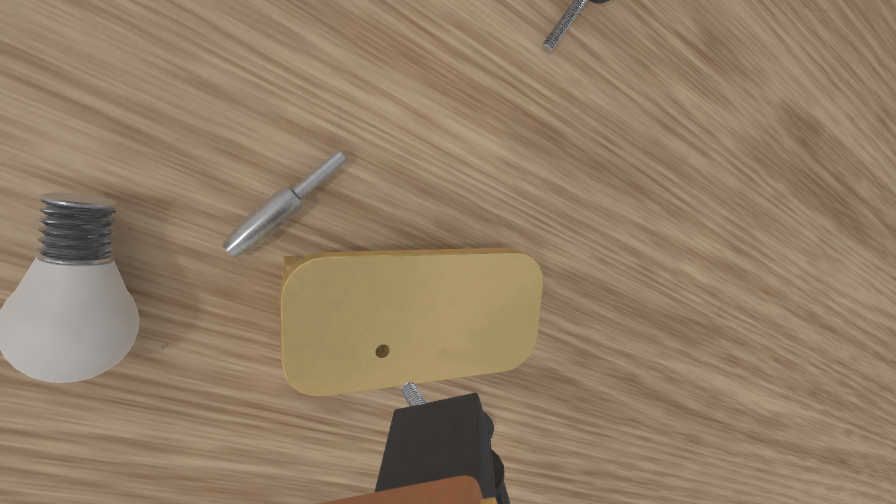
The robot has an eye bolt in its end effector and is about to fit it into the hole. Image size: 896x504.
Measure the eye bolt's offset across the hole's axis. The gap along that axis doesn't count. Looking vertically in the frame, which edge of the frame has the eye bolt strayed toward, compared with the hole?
The bottom edge
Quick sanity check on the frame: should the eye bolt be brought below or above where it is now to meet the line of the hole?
Above
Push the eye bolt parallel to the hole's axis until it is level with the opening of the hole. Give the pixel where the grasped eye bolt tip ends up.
(386, 354)
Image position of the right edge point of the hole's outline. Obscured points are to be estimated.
(389, 350)
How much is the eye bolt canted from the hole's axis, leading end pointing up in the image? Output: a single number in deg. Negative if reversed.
3
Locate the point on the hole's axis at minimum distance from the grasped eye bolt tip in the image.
(404, 385)
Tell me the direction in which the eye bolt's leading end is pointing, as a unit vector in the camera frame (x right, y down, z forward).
[-0.39, -0.28, 0.88]
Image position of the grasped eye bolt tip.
(408, 388)
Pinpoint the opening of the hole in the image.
(382, 351)
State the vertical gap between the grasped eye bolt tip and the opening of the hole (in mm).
21.3 mm
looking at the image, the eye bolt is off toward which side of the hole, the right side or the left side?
the right side
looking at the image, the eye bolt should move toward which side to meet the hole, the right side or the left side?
the left side
